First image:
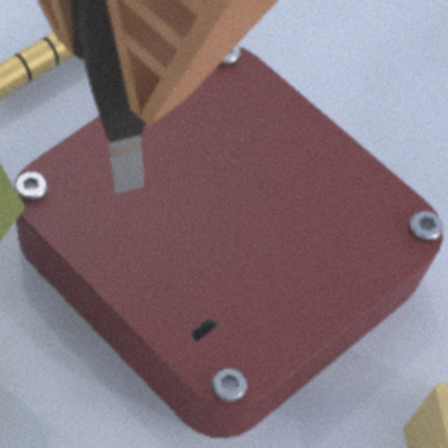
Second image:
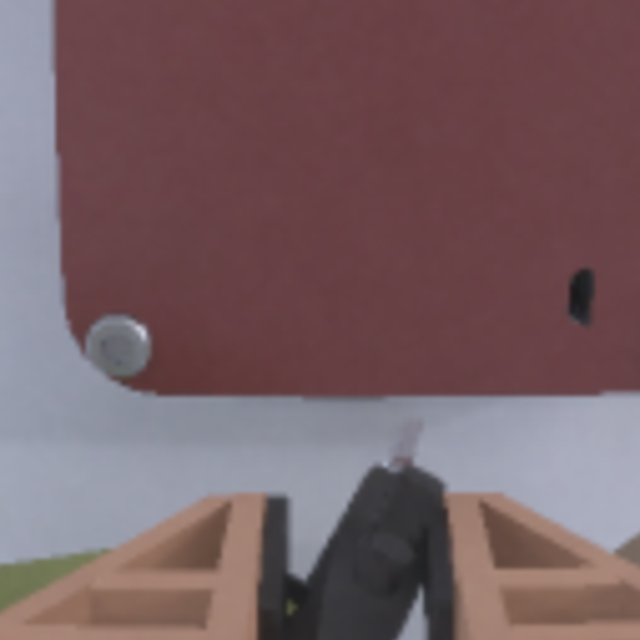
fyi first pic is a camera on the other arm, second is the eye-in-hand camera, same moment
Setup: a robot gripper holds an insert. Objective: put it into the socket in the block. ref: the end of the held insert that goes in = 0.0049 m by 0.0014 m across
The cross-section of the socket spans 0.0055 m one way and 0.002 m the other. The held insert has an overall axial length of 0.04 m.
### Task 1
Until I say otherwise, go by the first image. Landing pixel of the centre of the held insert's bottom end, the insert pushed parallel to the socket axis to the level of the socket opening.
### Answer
(125, 278)

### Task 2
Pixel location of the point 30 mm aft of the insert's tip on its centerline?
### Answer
(112, 25)

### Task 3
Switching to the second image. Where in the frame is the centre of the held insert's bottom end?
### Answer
(404, 440)

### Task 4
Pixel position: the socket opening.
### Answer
(580, 297)

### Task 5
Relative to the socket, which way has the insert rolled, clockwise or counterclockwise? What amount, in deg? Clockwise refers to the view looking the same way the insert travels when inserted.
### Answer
Clockwise, 27°

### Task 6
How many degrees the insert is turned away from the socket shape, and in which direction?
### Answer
27° clockwise

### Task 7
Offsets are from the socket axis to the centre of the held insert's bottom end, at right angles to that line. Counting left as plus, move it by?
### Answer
-17.9 mm

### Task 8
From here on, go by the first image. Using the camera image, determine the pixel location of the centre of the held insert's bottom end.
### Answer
(129, 187)

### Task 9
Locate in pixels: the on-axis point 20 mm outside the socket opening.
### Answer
(215, 268)

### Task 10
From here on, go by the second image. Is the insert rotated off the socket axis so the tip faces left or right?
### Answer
Right

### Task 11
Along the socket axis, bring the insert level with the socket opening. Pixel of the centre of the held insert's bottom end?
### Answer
(398, 336)

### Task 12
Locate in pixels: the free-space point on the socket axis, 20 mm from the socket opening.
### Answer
(609, 365)

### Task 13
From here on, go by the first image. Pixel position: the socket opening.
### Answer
(203, 329)

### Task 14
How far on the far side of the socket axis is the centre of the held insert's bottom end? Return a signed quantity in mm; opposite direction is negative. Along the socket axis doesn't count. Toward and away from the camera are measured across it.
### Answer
8.9
